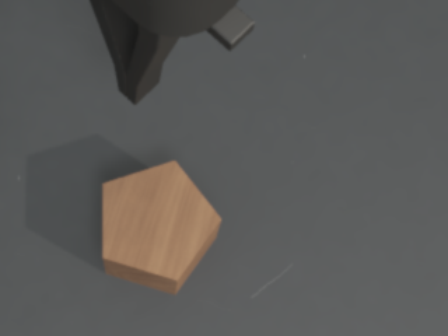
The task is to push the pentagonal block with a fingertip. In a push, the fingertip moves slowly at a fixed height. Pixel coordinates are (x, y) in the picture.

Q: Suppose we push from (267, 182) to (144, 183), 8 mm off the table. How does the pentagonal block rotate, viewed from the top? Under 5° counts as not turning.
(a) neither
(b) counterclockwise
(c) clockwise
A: b
